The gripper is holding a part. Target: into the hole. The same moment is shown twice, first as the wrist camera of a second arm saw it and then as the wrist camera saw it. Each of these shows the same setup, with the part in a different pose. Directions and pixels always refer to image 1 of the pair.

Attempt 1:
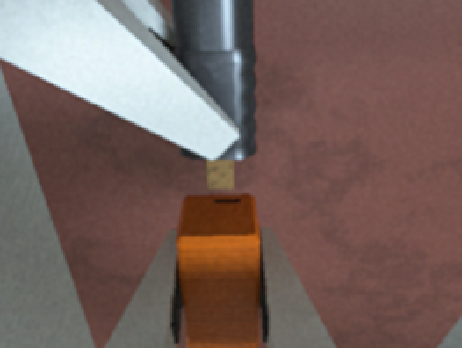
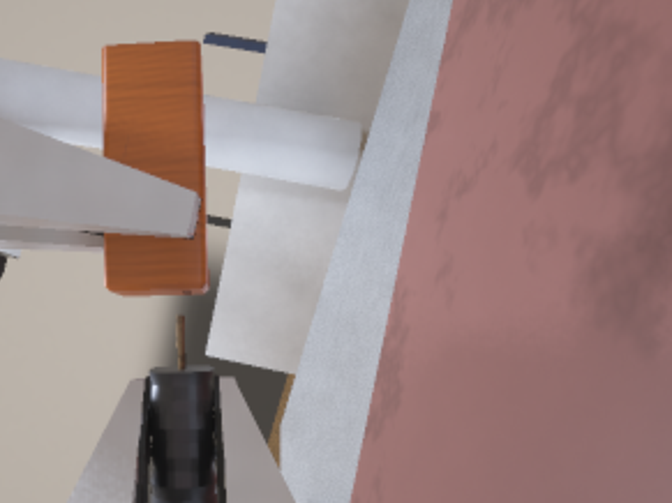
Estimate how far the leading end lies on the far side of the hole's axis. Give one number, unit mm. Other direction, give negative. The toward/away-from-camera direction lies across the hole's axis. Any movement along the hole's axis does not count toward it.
-1.4
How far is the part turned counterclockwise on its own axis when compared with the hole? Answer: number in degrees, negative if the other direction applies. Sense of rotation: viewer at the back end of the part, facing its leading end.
-2.2
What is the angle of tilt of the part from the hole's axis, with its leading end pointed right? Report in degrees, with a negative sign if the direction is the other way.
0.0
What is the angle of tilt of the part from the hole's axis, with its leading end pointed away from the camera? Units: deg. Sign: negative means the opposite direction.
0.0
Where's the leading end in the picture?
(220, 187)
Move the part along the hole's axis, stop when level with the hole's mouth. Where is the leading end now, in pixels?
(221, 204)

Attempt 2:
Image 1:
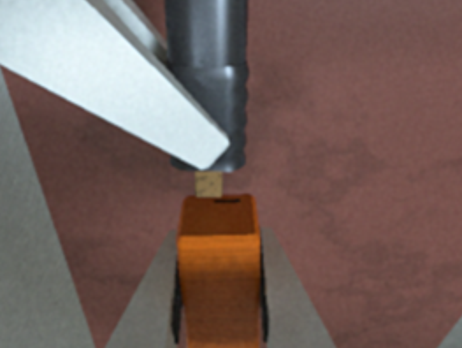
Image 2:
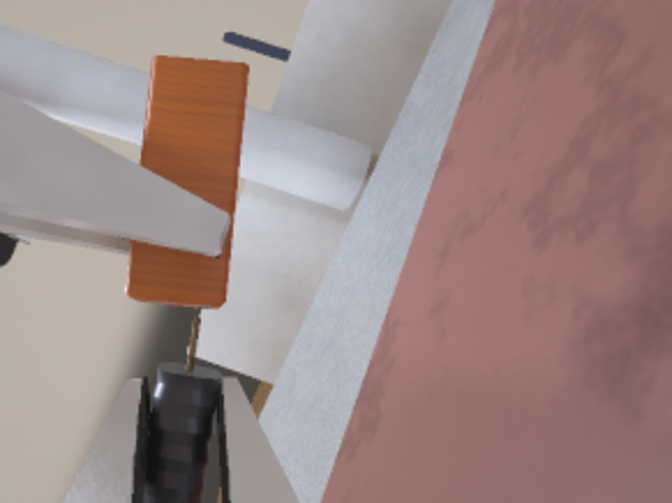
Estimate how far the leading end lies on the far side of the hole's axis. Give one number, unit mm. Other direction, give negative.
-0.6
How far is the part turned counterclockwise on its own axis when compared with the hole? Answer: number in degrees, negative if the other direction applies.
0.0
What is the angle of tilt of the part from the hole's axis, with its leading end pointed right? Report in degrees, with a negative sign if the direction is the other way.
-2.4
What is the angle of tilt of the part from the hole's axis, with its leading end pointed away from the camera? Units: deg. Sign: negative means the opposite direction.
3.1
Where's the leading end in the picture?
(208, 195)
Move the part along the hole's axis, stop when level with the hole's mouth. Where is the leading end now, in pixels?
(209, 203)
